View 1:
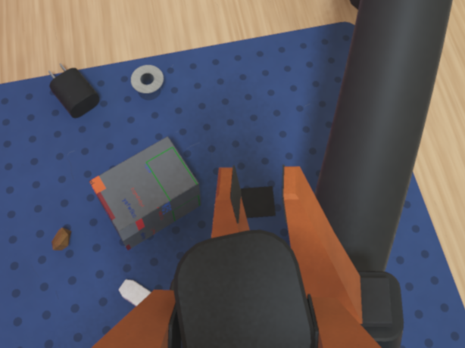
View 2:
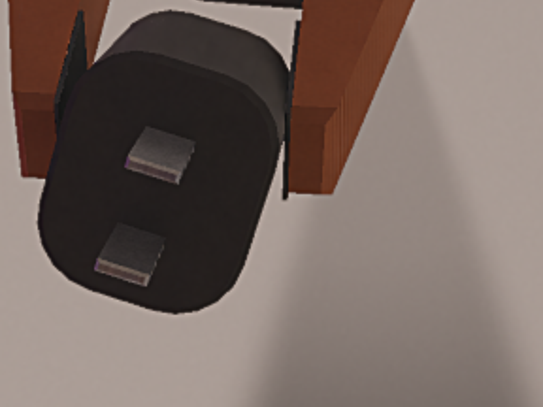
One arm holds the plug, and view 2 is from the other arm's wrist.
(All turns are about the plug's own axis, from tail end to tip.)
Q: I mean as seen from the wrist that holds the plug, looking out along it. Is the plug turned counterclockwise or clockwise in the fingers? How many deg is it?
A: 15° counterclockwise
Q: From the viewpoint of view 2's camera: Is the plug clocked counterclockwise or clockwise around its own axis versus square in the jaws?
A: Clockwise
